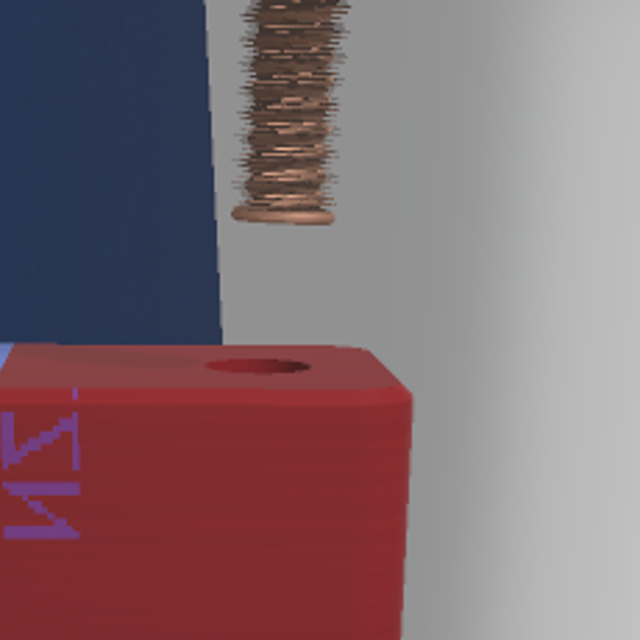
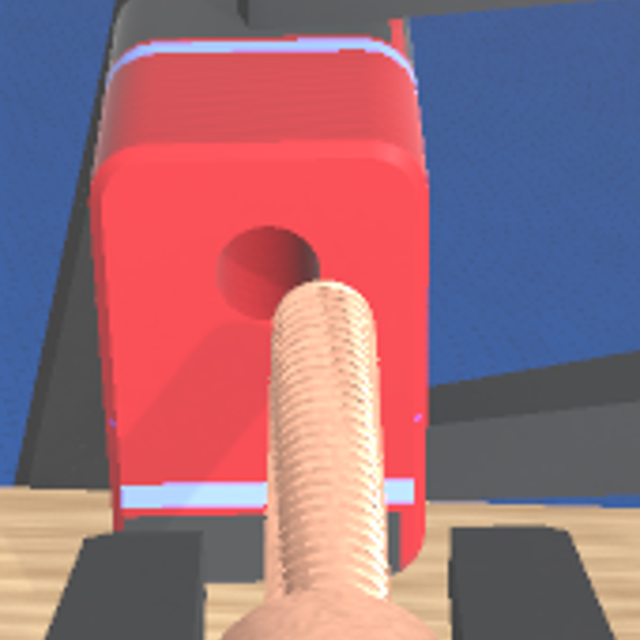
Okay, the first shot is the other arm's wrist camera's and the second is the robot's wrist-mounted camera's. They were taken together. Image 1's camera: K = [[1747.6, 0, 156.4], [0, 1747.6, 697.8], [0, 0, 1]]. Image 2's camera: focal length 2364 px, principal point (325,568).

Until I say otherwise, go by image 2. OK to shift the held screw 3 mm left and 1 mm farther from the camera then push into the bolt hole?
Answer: Not yet. Swing the held screw's tail end 2° farther from the camera, pivoting on its tip. Then make that move, and push it straight in.
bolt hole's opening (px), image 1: (257,366)
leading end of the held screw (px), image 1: (282,221)
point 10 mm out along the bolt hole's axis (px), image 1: (261,186)
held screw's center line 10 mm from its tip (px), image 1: (294,27)
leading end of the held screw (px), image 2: (323,324)
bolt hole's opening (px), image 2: (268,274)
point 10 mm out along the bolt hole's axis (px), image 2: (267,355)
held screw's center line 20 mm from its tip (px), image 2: (326,502)
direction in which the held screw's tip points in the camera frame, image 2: [-0.01, -0.53, 0.85]
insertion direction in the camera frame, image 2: [-0.02, -0.56, 0.83]
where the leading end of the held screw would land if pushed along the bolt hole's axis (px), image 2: (321,258)
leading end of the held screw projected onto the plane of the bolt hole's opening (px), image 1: (278,373)

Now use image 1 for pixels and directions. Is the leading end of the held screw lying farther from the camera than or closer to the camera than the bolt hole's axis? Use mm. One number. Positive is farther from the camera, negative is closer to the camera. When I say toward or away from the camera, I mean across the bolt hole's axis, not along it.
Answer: -3

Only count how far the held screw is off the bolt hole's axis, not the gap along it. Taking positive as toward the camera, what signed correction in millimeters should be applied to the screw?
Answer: -3 mm

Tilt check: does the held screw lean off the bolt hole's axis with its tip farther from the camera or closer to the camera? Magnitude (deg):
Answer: 1° closer
